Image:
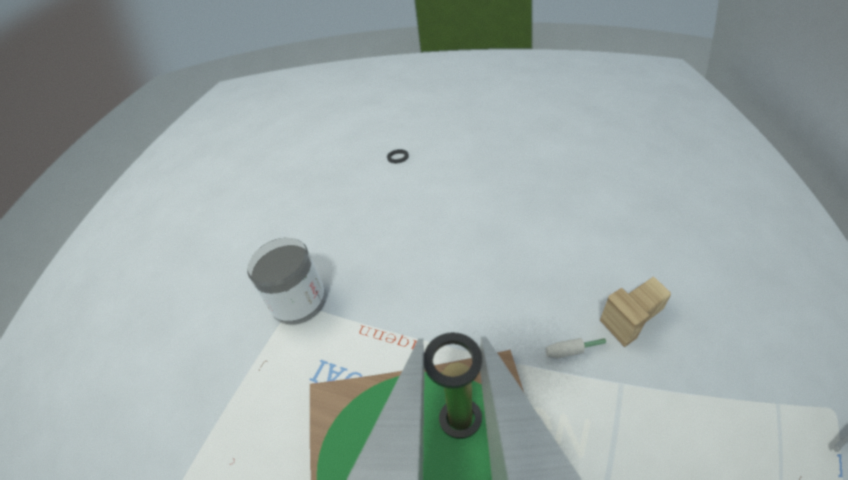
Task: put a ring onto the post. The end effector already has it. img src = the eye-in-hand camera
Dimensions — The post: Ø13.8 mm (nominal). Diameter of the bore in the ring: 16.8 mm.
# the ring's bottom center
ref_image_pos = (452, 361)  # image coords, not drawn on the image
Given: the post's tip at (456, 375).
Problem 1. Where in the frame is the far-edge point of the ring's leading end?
(450, 336)
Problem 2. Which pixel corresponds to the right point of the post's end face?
(471, 373)
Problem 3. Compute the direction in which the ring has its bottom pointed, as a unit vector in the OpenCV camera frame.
[0.04, 0.65, 0.76]
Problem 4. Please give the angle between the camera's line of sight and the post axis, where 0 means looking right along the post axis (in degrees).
27
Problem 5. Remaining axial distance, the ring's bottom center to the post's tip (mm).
16.5 mm
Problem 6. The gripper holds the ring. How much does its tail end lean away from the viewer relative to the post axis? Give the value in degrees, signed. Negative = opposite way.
-6
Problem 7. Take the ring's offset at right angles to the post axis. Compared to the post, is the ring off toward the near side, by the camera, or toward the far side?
Toward the near side, 1.6 mm.
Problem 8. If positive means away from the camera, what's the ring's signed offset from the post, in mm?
-1.6 mm
